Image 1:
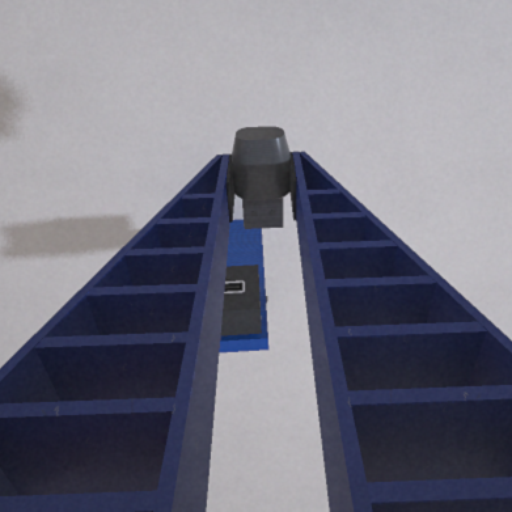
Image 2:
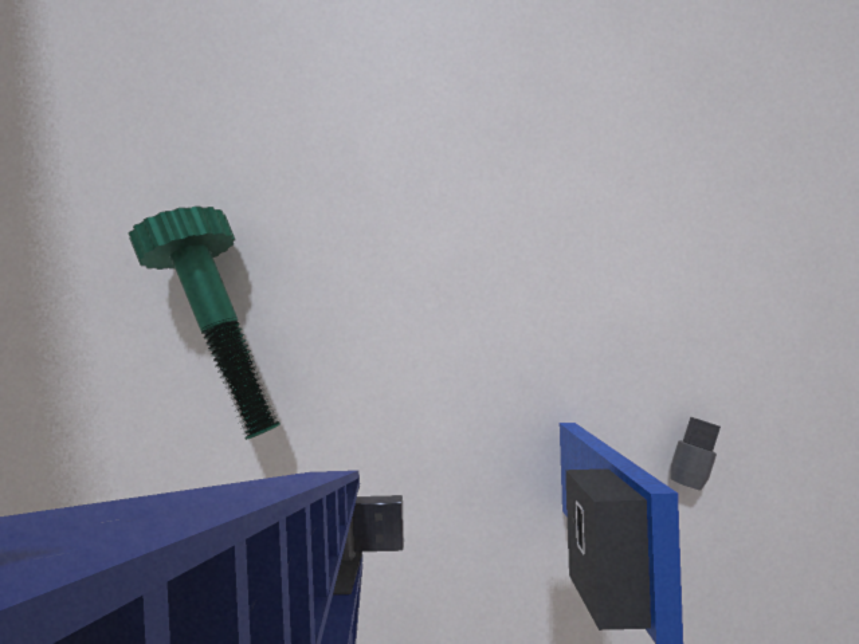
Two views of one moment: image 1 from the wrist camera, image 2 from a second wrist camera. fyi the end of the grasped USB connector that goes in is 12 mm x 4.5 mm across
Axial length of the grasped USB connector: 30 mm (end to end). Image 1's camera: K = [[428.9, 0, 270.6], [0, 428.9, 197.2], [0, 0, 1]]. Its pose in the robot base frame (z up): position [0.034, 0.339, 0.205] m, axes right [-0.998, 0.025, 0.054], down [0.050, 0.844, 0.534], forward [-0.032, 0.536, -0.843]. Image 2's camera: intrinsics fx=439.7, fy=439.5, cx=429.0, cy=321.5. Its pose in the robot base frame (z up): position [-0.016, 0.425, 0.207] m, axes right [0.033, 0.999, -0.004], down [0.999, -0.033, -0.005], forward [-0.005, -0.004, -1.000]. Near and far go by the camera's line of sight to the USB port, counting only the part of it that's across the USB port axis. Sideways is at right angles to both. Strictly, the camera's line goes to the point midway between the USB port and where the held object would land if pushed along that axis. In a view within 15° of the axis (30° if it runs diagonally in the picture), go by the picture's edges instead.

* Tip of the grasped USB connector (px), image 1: (263, 224)
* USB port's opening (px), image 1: (228, 287)
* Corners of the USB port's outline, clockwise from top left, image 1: (213, 284), (242, 282), (242, 290), (212, 292)
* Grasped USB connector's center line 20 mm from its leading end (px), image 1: (261, 166)
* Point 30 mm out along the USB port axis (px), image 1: (222, 230)
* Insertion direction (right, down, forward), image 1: [0.03, 0.84, 0.54]
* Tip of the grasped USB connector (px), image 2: (403, 522)
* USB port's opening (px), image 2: (580, 527)
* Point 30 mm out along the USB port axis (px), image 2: (483, 530)
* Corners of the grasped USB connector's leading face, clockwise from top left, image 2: (402, 494), (404, 541), (403, 551), (401, 502)
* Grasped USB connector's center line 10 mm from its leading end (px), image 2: (362, 523)
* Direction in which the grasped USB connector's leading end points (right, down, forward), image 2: [1.00, -0.03, 0.00]
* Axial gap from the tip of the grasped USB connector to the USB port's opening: 52.6 mm
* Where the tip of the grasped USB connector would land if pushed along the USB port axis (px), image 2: (616, 515)
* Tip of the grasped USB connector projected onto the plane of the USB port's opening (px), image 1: (268, 339)

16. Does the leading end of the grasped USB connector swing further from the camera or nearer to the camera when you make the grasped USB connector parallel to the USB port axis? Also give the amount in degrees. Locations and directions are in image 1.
0°

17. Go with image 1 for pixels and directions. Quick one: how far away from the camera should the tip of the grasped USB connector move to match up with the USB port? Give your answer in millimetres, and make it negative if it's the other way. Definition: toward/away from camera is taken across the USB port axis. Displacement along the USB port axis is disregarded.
29.1

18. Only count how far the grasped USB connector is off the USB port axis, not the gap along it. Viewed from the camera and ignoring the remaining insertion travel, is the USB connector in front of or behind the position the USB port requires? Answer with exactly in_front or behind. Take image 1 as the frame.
in_front

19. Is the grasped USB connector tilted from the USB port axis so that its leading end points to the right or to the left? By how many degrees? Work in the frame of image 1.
0°

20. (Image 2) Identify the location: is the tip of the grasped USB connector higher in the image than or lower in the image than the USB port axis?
Higher

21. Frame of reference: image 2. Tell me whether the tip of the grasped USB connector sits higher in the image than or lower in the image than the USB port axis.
Higher
